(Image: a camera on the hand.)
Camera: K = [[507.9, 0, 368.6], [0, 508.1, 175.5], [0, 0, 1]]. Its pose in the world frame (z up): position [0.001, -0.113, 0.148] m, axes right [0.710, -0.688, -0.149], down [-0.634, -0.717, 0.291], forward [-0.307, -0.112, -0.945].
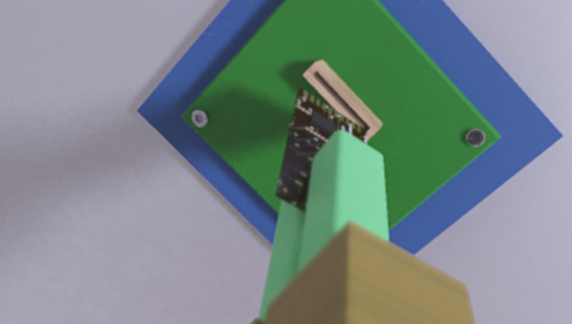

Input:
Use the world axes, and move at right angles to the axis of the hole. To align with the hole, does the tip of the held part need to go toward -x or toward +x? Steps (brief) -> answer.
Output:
Move to the right ≈ 1.1 mm, along [0.72, -0.70, 0.00]
Move toward the bottom of the picture ≈ -1.6 mm, along [-0.70, -0.72, 0.00]
x: 1.1 × 0.72 + -1.6 × -0.7 = 1.9 mm
Answer: +x
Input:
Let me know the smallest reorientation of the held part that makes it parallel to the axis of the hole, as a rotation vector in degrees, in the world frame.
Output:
[-20, 6, 0]
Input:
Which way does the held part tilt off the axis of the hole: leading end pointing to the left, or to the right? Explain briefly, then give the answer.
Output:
Leading end at (332, 111)
10 mm back along its center line: (331, 128)
If it were straight, that would be at (324, 117)
The difference has a component of 5.8 px to the right
At about 3.65 px/mm, that's 5.8 / 3.65 = 1.6 mm
Its back end leans asin(1.6 / 10) = 9° that way, so its leading end points to the left
Answer: Left
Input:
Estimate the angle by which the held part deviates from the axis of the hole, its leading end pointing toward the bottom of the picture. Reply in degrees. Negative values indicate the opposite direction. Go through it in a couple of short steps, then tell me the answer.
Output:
Leading end at (332, 111)
10 mm back along its center line: (331, 128)
If it were straight, that would be at (324, 117)
The difference has a component of 11.7 px toward the bottom of the picture
At about 3.69 px/mm, that's 11.7 / 3.69 = 3.2 mm
Its back end leans asin(3.2 / 10) = 19° that way, so its leading end points toward the top of the picture
Answer: -19
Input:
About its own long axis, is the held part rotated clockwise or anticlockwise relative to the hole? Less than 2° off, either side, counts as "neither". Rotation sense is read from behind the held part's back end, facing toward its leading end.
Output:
Anticlockwise
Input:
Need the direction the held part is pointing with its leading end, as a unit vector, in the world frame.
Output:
[0.11, 0.34, -0.94]
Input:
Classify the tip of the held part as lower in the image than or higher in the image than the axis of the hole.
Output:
Lower
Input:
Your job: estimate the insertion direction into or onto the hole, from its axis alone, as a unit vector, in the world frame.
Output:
[0.00, 0.00, -1.00]
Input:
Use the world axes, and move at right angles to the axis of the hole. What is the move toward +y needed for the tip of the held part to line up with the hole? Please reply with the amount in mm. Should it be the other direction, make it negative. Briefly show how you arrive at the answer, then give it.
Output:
Move to the right ≈ 1.1 mm, along [0.72, -0.70, 0.00]
Move toward the bottom of the picture ≈ -1.6 mm, along [-0.70, -0.72, 0.00]
y: 1.1 × -0.7 + -1.6 × -0.72 = 0.4 mm
Answer: 0.4
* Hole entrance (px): (341, 101)
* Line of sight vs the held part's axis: 28°
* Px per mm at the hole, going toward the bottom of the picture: 3.4
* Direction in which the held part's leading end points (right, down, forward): [-0.02, -0.58, 0.81]
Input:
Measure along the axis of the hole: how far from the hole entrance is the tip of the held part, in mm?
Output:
Unclear from nearly end-on: probably 0 to 11 mm. A look from the side would help.
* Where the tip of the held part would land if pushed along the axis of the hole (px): (338, 107)
